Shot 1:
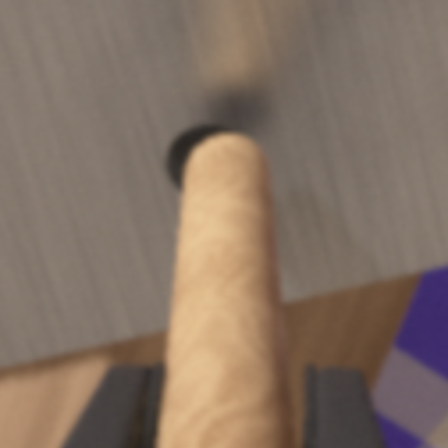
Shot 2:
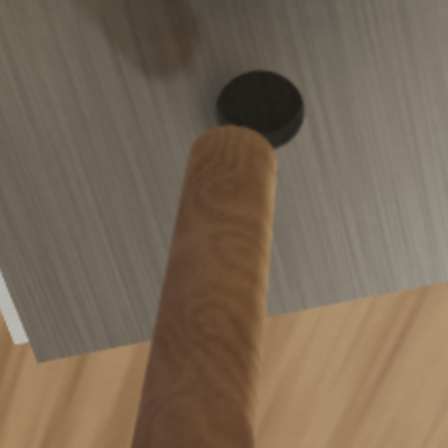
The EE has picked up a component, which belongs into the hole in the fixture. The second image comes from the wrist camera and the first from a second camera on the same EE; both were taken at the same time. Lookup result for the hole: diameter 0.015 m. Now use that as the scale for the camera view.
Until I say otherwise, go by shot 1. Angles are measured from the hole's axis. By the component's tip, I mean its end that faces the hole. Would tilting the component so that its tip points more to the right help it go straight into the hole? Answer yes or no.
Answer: yes
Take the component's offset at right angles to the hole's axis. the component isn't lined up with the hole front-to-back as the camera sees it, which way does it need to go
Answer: back, away from the camera
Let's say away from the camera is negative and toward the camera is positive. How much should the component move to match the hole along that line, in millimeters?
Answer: -4.5 mm
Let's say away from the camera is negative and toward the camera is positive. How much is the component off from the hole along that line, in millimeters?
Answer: +4.5 mm
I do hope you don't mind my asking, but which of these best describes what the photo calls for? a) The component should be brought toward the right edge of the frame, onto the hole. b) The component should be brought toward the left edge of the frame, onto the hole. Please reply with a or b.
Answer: b
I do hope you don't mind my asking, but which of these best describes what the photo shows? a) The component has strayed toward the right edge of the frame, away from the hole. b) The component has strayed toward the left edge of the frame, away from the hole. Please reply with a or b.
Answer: a
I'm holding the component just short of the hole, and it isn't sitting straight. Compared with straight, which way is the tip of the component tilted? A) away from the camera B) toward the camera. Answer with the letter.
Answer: A
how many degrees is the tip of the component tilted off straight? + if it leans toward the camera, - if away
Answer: -9°
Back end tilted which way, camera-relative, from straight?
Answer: Toward the camera.
